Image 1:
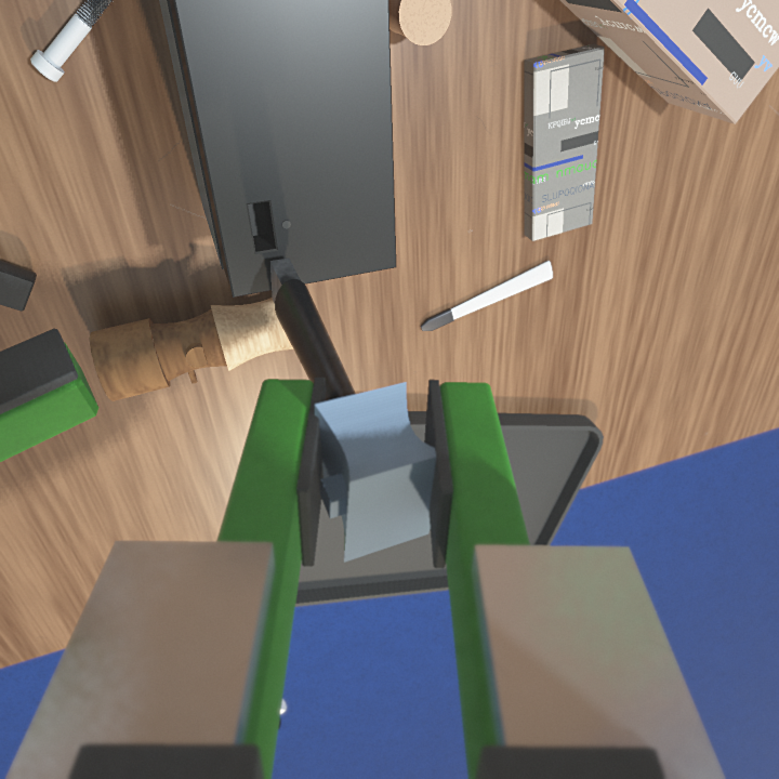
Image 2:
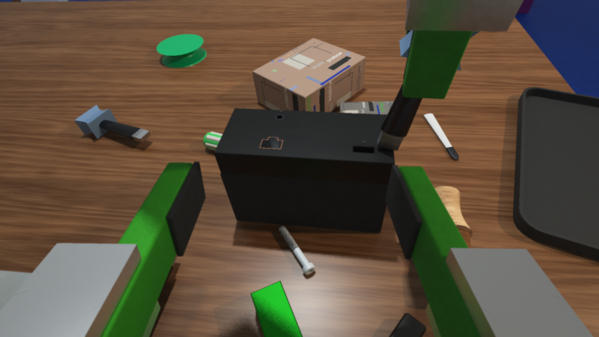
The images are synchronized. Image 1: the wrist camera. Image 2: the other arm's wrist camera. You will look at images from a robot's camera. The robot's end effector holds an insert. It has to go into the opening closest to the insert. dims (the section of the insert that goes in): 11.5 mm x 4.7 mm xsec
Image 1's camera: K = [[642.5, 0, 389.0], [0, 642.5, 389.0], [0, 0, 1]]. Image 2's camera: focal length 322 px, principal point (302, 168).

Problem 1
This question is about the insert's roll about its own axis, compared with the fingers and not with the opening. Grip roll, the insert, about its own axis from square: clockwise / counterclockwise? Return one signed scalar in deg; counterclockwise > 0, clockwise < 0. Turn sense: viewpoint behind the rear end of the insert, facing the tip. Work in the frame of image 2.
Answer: -4
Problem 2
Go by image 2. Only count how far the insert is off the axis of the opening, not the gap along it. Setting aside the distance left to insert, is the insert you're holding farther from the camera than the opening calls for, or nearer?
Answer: Farther
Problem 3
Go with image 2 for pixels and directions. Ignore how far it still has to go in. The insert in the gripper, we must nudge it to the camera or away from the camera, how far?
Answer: To the camera, 3.6 mm.
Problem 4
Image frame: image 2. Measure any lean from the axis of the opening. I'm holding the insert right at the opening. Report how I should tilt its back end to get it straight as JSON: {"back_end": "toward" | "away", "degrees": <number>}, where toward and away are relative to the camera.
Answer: {"back_end": "toward", "degrees": 5}
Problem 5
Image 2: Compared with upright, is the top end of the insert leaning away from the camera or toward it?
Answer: away
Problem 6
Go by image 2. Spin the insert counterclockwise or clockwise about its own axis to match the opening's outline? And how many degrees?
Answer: 3 degrees counterclockwise
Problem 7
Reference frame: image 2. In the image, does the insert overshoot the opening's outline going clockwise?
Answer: Yes.
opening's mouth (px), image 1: (262, 227)
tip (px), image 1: (279, 277)
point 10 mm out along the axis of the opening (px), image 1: (270, 243)
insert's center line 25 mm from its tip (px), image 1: (311, 343)
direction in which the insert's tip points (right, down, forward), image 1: [-0.39, -0.69, 0.61]
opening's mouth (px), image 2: (363, 149)
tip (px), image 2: (387, 146)
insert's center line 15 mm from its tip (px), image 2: (396, 124)
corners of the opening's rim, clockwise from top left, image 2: (353, 145), (374, 146), (374, 152), (353, 151)
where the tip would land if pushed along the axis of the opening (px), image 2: (386, 147)
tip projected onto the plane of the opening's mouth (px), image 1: (278, 275)
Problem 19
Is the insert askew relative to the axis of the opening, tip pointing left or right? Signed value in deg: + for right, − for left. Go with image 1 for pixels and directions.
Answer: -1
